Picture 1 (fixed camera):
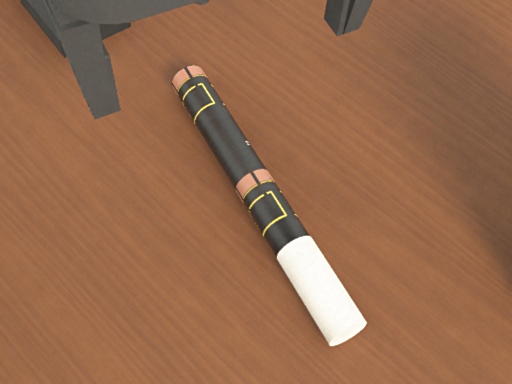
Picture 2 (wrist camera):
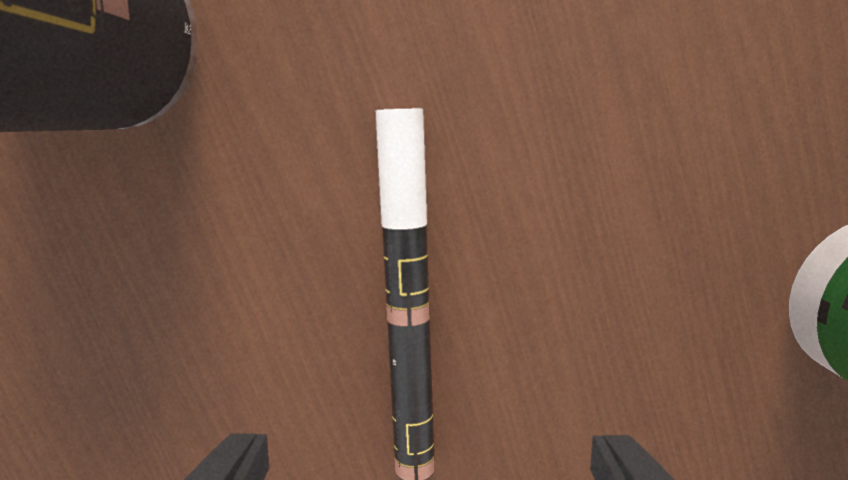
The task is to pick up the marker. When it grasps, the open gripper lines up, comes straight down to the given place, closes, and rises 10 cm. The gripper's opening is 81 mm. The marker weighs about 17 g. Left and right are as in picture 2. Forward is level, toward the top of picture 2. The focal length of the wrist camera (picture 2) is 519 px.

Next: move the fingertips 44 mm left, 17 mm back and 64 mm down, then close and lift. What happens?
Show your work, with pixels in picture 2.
Open fingertips: (206, 385) and (419, 386)
Their height above the table: 12 mm
Way in: a finger hits the marker at (420, 401).
Answer: A finger hits the marker on the way in.
